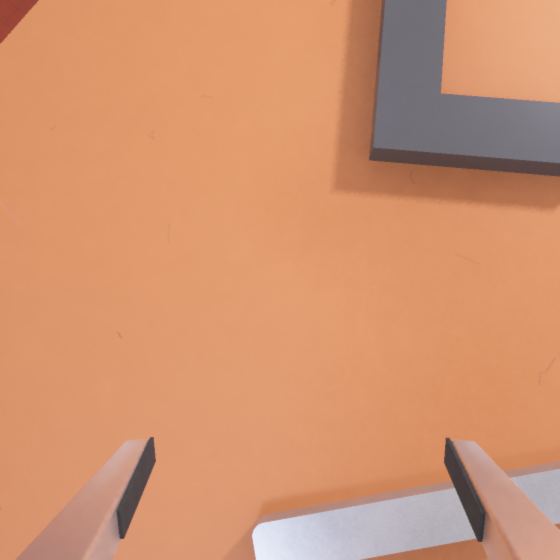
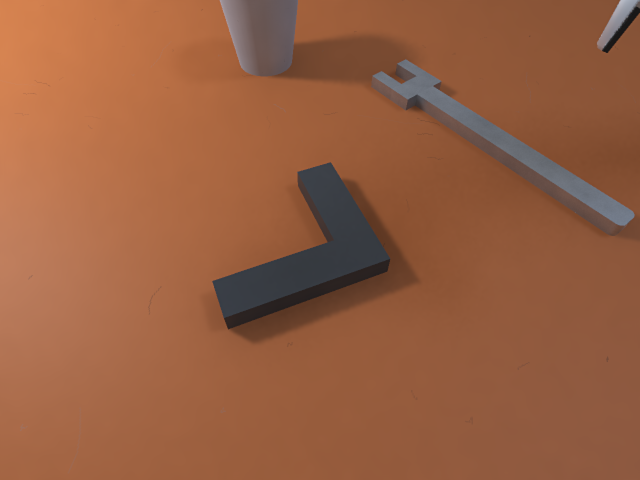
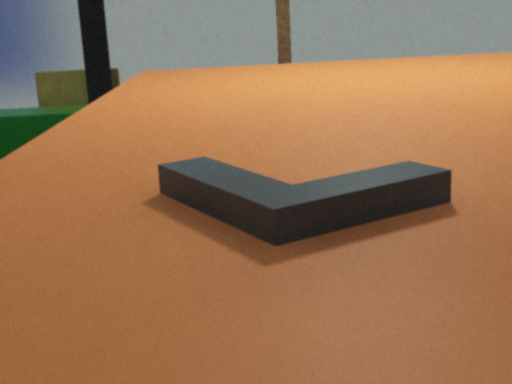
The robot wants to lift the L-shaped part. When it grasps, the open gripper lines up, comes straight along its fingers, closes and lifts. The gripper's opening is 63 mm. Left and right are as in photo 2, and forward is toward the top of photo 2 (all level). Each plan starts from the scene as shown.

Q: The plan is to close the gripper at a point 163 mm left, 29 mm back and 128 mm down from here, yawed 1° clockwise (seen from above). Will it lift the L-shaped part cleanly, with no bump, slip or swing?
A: Yes.

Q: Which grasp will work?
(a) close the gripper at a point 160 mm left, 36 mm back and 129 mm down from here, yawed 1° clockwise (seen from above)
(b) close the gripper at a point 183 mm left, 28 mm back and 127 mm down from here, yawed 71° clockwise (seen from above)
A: (a)

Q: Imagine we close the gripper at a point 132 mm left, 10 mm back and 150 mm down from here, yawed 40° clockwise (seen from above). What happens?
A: A finger hits the table on the way in.

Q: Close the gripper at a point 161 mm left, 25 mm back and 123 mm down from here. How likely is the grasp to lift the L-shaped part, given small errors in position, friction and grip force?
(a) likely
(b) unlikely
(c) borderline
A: c

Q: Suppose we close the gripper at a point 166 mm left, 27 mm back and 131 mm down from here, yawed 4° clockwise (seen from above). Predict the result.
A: It's held firmly, and lifts cleanly.

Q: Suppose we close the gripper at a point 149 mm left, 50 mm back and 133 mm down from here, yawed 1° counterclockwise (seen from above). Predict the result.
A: A finger hits the L-shaped part on the way in.

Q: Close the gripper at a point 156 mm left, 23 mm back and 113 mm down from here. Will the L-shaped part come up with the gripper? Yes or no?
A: No

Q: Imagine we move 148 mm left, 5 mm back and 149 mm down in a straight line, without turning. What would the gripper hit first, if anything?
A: The L-shaped part

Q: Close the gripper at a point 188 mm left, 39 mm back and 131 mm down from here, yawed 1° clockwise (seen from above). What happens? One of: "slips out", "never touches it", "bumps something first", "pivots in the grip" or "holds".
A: holds

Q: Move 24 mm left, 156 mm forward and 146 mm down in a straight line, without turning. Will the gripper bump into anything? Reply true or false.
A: true

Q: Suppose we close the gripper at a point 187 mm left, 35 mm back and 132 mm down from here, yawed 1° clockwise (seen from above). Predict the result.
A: It's held firmly, and lifts cleanly.

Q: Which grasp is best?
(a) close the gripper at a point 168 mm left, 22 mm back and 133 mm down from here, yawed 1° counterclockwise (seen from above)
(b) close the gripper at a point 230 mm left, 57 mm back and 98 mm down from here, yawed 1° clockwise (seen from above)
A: (a)

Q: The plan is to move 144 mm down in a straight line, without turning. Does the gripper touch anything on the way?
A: Yes.
